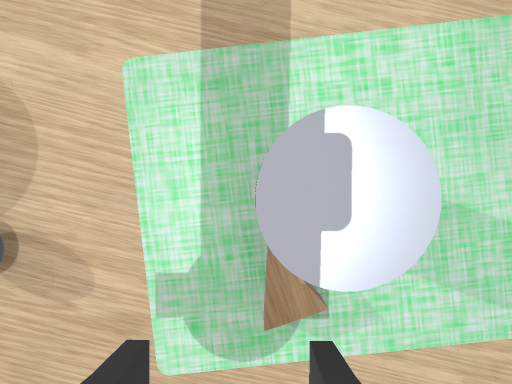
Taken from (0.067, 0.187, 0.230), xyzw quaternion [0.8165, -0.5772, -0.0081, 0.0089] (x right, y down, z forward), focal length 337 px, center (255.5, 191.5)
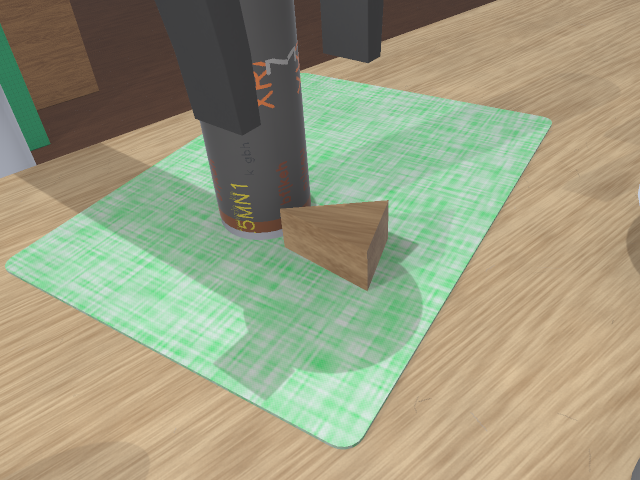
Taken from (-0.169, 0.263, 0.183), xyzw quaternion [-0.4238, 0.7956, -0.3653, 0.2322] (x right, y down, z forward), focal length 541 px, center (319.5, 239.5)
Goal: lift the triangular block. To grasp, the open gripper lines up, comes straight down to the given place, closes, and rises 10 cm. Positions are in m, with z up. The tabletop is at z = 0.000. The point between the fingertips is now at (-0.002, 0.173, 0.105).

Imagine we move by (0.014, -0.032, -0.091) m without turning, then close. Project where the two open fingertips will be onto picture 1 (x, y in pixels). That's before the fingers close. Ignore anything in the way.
(248, 287) and (341, 288)

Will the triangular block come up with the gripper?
Yes

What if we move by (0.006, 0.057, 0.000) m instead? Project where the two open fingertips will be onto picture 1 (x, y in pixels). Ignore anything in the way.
(10, 302) and (170, 303)

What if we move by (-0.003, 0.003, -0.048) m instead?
(171, 321) and (287, 322)

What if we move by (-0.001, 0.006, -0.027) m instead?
(155, 333) and (287, 334)

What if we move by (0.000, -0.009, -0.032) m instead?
(189, 339) and (317, 340)

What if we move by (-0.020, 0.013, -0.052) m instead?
(146, 342) and (259, 342)

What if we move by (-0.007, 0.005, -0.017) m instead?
(146, 357) and (287, 358)
